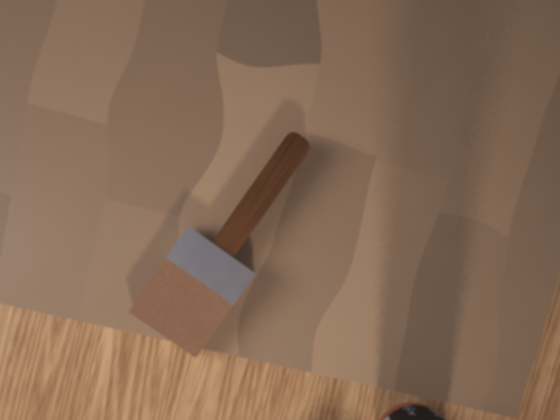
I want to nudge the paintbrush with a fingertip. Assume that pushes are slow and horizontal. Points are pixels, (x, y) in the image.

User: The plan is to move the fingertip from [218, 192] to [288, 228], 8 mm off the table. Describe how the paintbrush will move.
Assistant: It slides, and turns clockwise by about 30° (seen from above).
